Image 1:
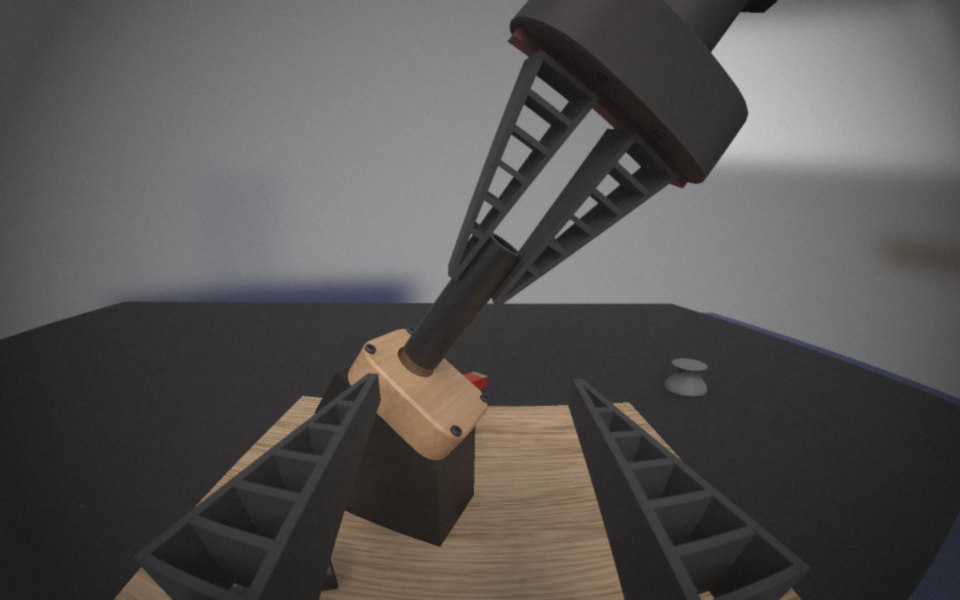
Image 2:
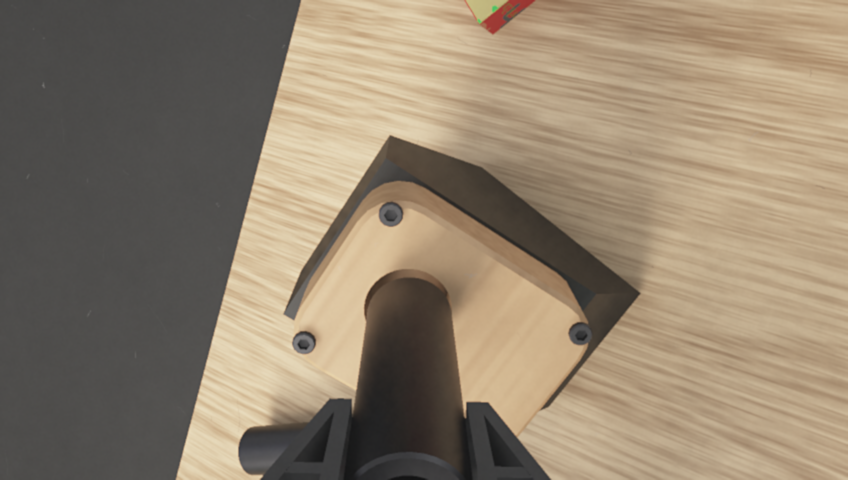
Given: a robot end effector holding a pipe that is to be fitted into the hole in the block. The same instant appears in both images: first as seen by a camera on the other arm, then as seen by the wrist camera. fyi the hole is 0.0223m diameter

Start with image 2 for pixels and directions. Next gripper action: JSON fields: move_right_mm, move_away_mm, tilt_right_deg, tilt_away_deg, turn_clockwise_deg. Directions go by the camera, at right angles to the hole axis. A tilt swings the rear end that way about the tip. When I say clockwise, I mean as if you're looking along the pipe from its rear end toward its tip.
{"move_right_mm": -0.4, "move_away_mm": 0.4, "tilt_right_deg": 0, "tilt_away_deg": 0, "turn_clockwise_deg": 0}
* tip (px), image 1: [421, 354]
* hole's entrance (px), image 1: [416, 361]
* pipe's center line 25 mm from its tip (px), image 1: [447, 320]
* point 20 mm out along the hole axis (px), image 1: [435, 334]
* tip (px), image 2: [409, 316]
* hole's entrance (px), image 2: [407, 310]
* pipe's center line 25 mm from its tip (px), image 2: [409, 364]
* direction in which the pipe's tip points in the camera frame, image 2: [-0.02, -0.31, 0.95]
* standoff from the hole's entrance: 0.0050 m
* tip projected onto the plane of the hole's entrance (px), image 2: [409, 308]
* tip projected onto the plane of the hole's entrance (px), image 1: [416, 361]

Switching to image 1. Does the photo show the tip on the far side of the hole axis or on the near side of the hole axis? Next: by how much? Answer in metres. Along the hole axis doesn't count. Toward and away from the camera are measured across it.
0.0005 m to the far side
